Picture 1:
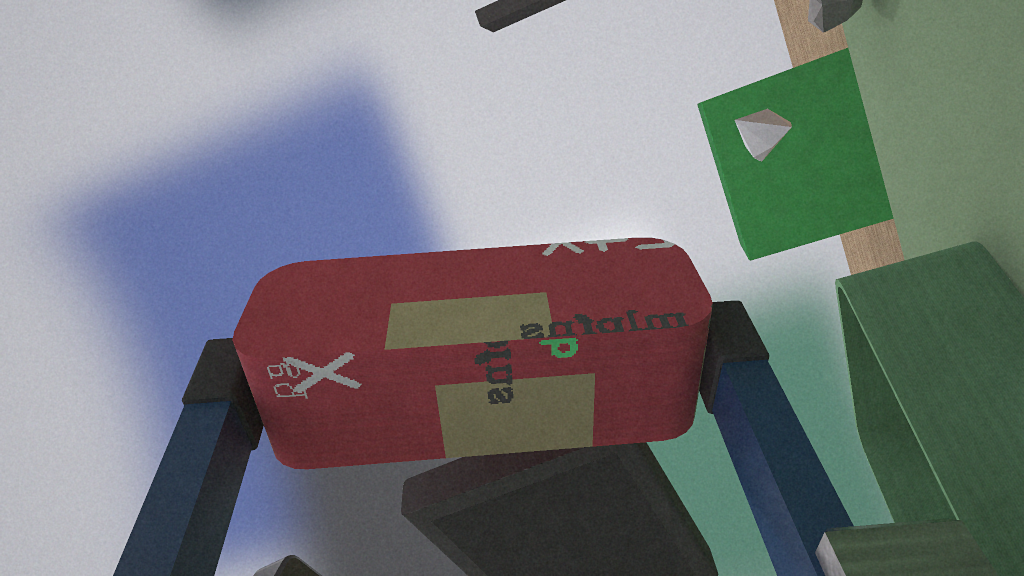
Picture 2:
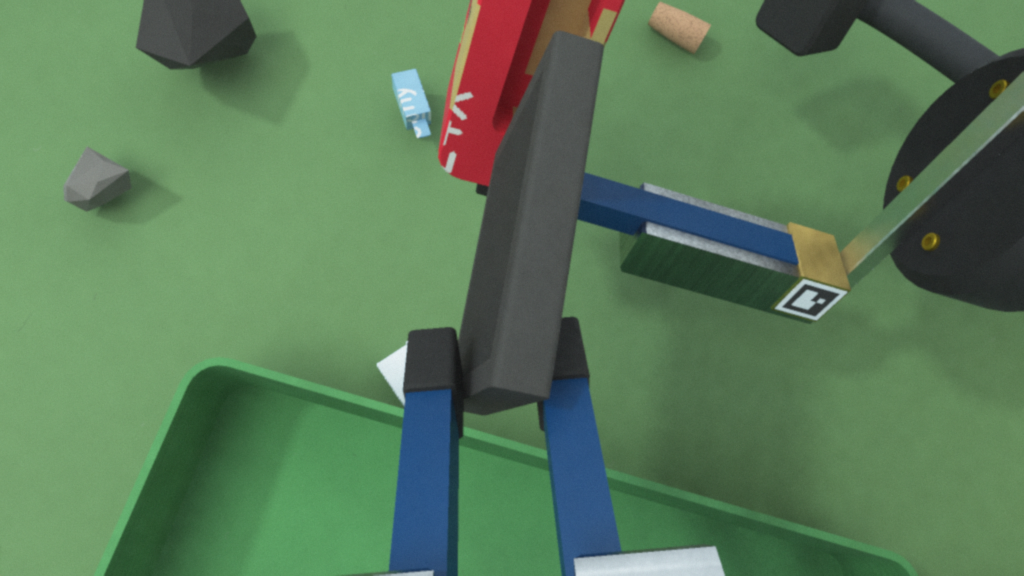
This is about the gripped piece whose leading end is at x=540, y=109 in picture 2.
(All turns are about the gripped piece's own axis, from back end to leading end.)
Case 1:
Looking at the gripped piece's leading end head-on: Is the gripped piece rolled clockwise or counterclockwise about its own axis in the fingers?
counterclockwise
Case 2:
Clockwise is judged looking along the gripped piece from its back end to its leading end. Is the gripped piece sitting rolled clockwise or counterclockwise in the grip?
clockwise
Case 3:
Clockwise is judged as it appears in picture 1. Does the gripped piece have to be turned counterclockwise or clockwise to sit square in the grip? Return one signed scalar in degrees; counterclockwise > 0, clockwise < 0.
-15
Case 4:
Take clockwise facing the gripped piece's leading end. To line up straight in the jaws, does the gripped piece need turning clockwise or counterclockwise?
clockwise
